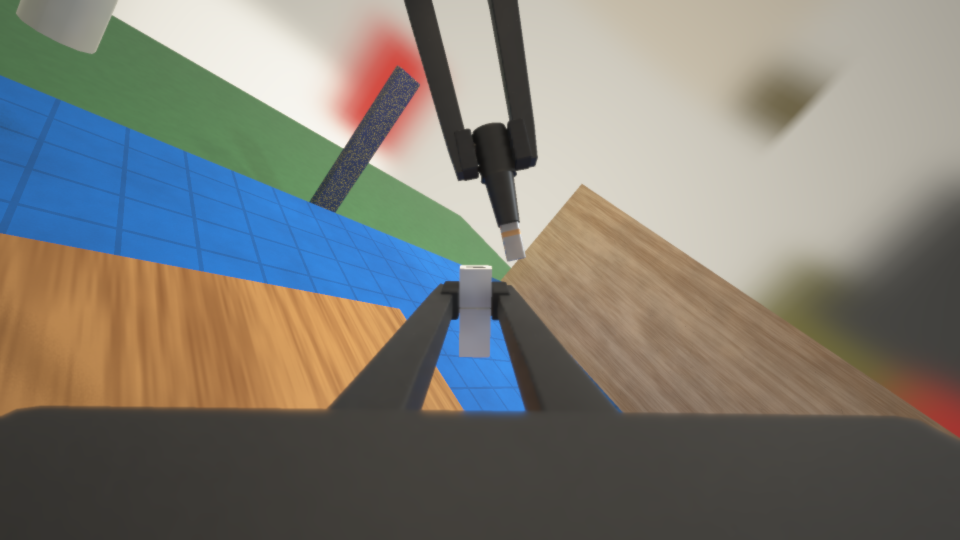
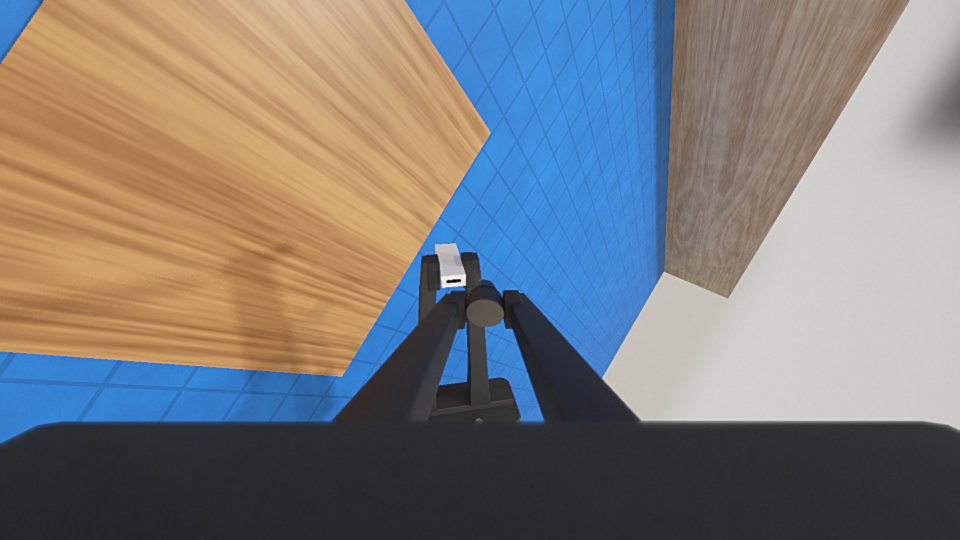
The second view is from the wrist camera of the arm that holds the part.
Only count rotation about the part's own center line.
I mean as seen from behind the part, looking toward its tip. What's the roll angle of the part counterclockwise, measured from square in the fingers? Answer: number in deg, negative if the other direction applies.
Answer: -8
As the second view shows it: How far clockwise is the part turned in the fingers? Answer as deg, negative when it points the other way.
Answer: 8
